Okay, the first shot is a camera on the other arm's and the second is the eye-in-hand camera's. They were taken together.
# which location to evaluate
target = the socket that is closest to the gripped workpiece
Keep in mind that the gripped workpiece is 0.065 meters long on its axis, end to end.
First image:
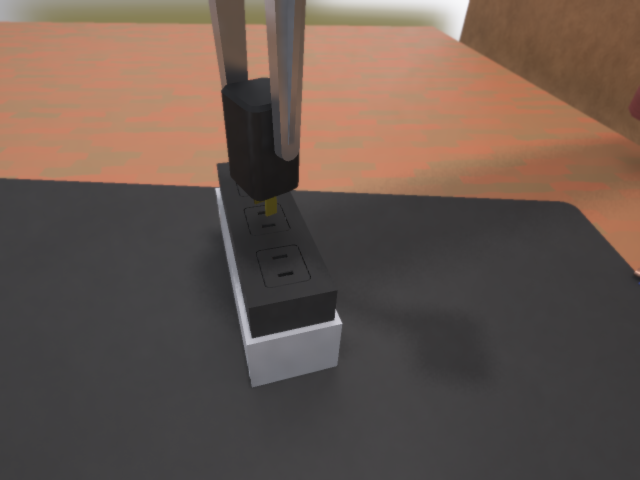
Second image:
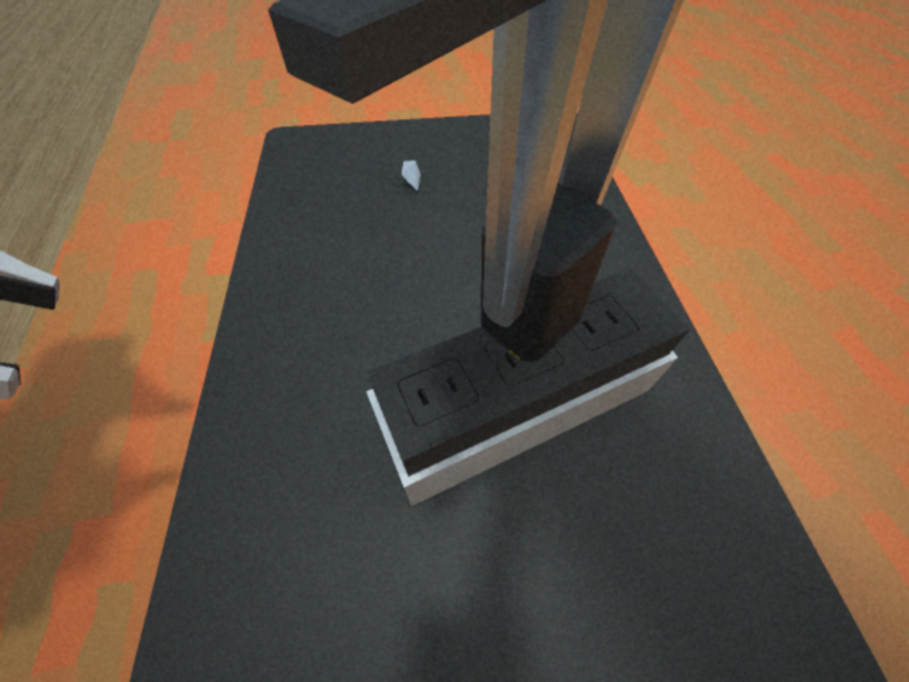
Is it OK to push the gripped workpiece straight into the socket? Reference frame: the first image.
Not yet. Swing the gripped workpiece's upper end 3 degrees away from the camera, pivoting on its tip. Turn it 19 degrees clockwise, as seen from its upper end. Then slide it straight in.
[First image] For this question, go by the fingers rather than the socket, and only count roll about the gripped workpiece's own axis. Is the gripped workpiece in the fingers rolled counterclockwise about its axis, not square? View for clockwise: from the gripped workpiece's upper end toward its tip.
No
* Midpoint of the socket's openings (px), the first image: (266, 218)
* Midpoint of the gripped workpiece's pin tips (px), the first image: (265, 208)
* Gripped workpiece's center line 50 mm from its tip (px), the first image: (261, 123)
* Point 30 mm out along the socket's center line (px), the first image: (263, 171)
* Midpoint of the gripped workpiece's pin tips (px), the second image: (525, 344)
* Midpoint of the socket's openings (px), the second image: (523, 354)
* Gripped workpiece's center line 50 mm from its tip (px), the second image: (542, 258)
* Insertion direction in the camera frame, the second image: [0.00, 0.55, 0.83]
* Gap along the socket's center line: 7.0 mm
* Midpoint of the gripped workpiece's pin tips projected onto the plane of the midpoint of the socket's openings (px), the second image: (523, 353)
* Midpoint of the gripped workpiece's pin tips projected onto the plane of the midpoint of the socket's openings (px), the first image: (265, 218)
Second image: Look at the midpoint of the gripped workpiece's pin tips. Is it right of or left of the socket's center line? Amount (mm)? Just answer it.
Left, 0.2 mm
